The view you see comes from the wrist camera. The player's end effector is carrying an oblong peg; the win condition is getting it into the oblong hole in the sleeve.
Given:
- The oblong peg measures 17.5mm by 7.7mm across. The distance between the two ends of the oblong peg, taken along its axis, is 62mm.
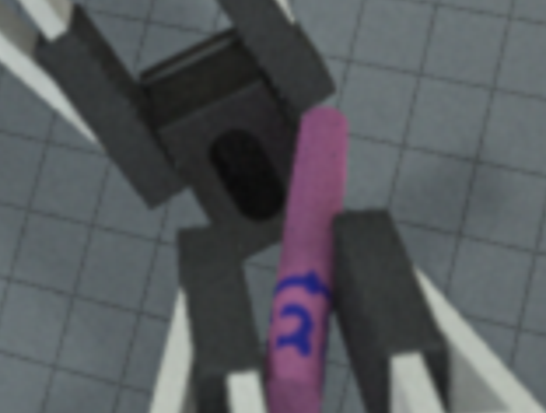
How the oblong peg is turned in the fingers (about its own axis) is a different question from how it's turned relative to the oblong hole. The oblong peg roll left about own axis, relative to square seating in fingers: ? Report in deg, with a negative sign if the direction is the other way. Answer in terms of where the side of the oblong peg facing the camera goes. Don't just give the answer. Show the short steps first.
Across its tip, its midline runs from (300, 149) to (347, 153)
Square in the fingers, that would run from (300, 150) to (347, 152)
So it's rolled about 2° right
=> -2
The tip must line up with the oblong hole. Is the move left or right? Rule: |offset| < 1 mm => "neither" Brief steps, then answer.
Tip at (323, 151), oblong hole at (248, 176)
Gap along the axis ≈ 3.5 mm
Pushed straight in, it lands at (320, 141)
Its miss has a component of 78.9 px right
Scale that way ≈ 5.99 px/mm
Offset = 78.9 / 5.99 = 13.2 mm
=> left
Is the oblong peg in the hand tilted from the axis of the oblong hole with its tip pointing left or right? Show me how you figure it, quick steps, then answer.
Tip at (323, 151)
50 mm back along its center line: (296, 364)
If it were straight, that would be at (389, 323)
The difference has a component of 101.6 px left
At about 7.62 px/mm, that's 101.6 / 7.62 = 13.3 mm
Its rear end leans asin(13.3 / 50) = 15° that way, so its tip points right
=> right
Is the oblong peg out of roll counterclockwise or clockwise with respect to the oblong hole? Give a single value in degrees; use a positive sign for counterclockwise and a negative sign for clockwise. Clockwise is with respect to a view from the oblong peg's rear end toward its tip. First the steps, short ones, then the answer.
Across its tip, its midline runs from (300, 149) to (347, 153)
Matched to the oblong hole, that would run from (302, 158) to (345, 144)
So it's rolled about 26° clockwise
=> -26
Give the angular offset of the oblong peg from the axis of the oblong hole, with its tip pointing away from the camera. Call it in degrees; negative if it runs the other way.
-4
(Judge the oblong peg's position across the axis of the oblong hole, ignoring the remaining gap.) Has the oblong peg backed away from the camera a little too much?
No
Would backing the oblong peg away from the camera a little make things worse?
No
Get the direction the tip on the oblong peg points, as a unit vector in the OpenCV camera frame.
[0.10, -0.55, 0.83]
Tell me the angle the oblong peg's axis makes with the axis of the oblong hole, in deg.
16
